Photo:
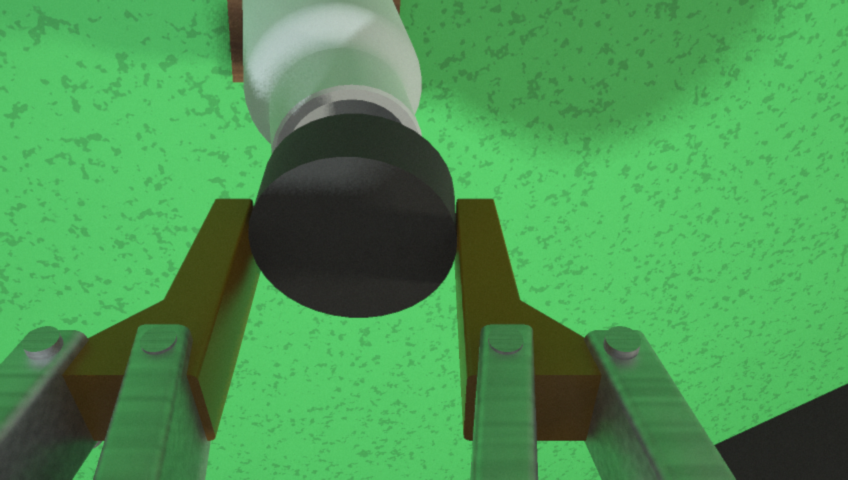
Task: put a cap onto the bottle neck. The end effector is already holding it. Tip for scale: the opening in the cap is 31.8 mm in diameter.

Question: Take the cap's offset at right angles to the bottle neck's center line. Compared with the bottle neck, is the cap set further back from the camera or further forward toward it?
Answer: Further forward

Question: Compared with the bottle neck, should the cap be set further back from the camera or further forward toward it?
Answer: Further back

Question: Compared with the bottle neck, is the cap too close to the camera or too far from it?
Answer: Too close

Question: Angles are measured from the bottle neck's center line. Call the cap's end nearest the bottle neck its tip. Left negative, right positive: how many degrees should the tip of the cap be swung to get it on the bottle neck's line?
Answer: -11°

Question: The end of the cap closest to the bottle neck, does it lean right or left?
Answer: It leans right.
